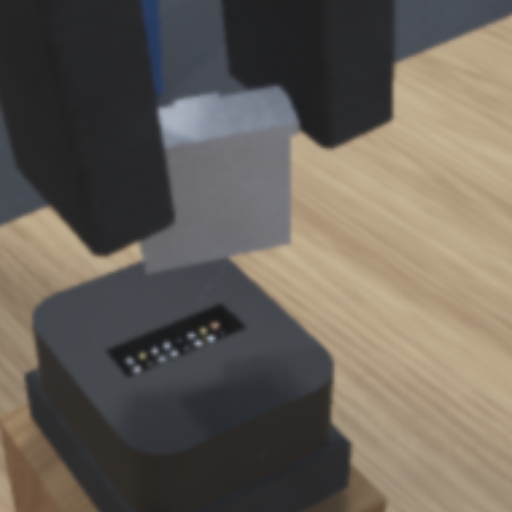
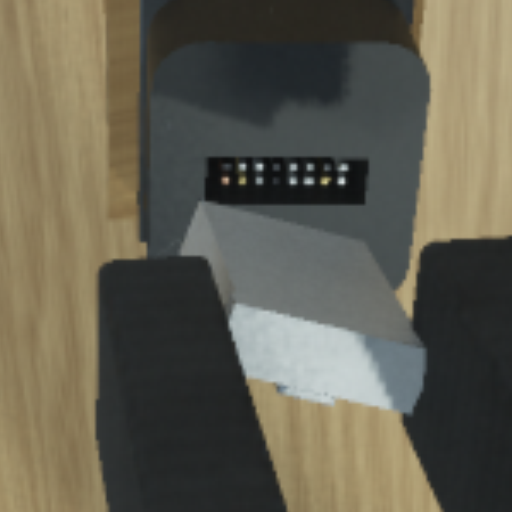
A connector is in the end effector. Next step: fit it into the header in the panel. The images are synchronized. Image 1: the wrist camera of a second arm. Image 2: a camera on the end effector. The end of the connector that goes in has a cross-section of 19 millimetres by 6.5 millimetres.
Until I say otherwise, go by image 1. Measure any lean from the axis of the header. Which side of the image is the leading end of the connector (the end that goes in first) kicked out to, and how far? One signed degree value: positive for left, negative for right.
-2°
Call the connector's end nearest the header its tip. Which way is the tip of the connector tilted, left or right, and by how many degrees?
Right, 2 degrees
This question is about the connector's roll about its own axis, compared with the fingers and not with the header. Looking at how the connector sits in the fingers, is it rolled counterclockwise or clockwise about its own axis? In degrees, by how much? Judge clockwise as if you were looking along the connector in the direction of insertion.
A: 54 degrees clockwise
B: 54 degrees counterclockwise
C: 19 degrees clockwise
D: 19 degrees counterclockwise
C
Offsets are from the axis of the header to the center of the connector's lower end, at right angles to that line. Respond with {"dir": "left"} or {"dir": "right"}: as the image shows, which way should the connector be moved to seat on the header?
{"dir": "left"}
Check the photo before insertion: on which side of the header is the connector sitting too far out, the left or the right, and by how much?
The right, 5.4 mm
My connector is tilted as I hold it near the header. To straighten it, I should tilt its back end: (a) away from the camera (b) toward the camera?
a
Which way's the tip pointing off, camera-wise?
Away from the camera.
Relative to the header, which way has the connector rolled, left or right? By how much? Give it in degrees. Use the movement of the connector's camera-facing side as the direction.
left, 19 degrees
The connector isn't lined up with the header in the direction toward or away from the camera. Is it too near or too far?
Too near
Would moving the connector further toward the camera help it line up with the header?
No
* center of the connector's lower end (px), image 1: [213, 243]
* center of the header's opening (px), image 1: [176, 339]
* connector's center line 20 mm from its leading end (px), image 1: [205, 123]
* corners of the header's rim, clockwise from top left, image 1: [104, 350], [221, 302], [247, 327], [127, 378]
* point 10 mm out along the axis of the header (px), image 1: [173, 282]
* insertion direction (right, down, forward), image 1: [0.03, 0.77, 0.64]
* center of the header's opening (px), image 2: [286, 181]
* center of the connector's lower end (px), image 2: [271, 245]
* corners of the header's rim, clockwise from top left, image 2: [206, 157], [369, 158], [364, 205], [204, 204]
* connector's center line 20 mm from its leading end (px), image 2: [322, 356]
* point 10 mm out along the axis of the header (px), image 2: [297, 232]
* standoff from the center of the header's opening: 17.4 mm
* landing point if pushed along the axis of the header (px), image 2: [254, 153]
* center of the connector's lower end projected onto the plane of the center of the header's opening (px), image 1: [215, 344]
